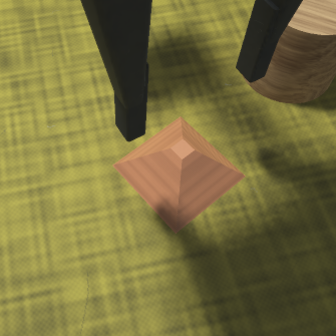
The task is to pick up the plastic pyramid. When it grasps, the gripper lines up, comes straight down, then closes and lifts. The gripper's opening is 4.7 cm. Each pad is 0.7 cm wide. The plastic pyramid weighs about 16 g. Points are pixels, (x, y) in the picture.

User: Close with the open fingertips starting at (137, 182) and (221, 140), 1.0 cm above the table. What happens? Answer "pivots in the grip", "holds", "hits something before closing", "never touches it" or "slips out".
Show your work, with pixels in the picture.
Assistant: Way in: clear.
The fingers overlap it by 1.1 cm from their tips.
They meet a corner or a slope.
That's too steep for friction to hold.
Answer: slips out
